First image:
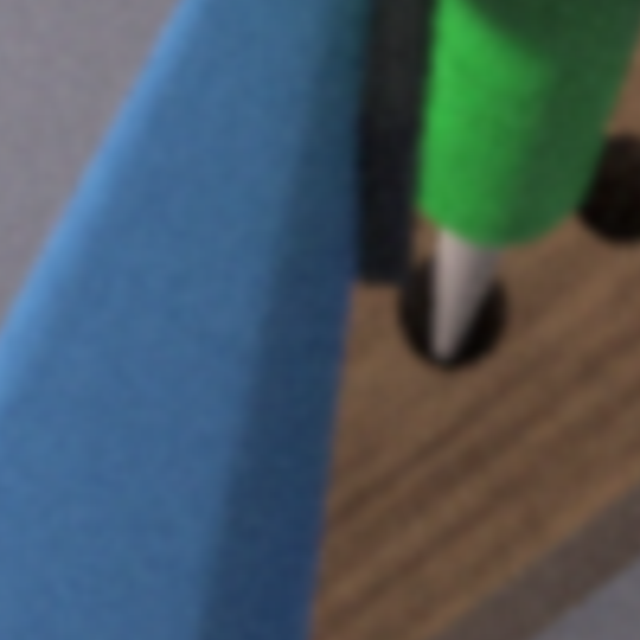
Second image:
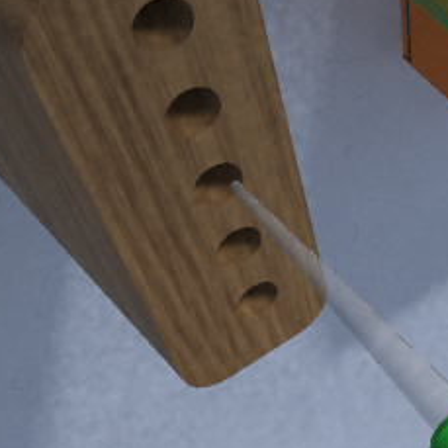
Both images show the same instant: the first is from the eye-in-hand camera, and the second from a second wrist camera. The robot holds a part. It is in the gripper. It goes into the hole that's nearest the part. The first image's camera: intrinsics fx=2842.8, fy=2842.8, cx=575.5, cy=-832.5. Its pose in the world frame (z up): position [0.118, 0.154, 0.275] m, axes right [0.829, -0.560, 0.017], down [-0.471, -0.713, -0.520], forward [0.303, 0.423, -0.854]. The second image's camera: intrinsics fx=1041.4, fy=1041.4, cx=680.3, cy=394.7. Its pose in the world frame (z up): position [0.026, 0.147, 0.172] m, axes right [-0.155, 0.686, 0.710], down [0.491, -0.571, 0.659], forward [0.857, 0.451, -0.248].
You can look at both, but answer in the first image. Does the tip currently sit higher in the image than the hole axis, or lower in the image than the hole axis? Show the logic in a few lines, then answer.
Tip at [443, 347], hole at [452, 309]
Gap along the axis ≈ 15.2 mm
Pushed straight in, it lands at [448, 385]
Its miss has a component of 75.5 px toward the bottom of the picture
Scale that way ≈ 15.89 px/mm
Offset = 75.5 / 15.89 = 4.8 mm
Answer: lower
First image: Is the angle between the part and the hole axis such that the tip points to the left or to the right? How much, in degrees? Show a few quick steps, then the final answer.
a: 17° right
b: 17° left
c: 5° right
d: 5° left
Tip at [443, 347]
50 mm back along its center line: [512, 97]
If it were straight, that would be at [419, 172]
The difference has a component of 91.4 px to the right
At about 20.97 px/mm, that's 91.4 / 20.97 = 4.4 mm
Its tail end leans asin(4.4 / 50) = 5° that way, so its tip points to the left
Answer: d
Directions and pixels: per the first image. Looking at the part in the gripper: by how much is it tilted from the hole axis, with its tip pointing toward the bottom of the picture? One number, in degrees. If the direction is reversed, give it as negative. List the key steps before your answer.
Tip at [443, 347]
50 mm back along its center line: [512, 97]
If it were straight, that would be at [419, 172]
The difference has a component of 77.0 px toward the top of the picture
At about 21.62 px/mm, that's 77.0 / 21.62 = 3.6 mm
Its tail end leans asin(3.6 / 50) = 4° that way, so its tip points toward the bottom of the picture
Answer: 4
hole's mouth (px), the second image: [193, 112]
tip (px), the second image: [233, 184]
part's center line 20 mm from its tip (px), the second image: [341, 298]
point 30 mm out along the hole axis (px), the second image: [340, 258]
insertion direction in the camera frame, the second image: [-0.71, -0.66, 0.25]
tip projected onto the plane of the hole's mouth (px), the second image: [160, 110]
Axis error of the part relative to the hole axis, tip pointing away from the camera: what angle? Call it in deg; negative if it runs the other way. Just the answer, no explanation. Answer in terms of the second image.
-6
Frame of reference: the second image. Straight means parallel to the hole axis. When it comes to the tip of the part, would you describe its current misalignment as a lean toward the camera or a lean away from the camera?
Toward
